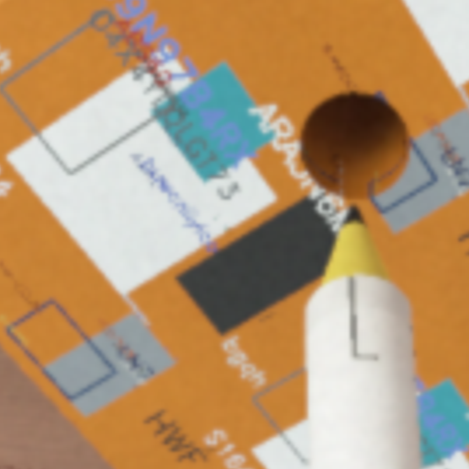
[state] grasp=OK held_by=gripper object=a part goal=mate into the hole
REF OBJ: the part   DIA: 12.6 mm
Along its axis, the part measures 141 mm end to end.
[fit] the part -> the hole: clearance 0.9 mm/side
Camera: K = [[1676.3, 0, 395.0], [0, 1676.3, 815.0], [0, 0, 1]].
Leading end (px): [353, 209]
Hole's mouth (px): [355, 146]
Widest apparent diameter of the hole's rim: 111 px
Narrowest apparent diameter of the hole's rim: 107 px
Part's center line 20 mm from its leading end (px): [359, 326]
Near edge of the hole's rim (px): [356, 91]
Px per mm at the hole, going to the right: 7.7
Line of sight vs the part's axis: 41°
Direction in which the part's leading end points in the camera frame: [-0.05, -0.87, 0.49]
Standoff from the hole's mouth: 15 mm
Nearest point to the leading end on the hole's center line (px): [353, 201]
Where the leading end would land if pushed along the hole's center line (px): [355, 153]

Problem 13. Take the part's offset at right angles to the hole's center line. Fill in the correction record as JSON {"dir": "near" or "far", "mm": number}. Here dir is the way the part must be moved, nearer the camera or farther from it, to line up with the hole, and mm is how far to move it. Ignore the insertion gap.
{"dir": "near", "mm": 1}

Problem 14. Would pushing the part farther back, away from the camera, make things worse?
Yes

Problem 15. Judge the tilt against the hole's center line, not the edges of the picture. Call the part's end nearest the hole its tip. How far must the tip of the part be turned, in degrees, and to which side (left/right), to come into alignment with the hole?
3 degrees, right

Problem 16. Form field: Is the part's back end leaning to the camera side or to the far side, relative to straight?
The back end leans 13° to the far side.

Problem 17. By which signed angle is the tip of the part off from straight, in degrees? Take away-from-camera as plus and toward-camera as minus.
-13°
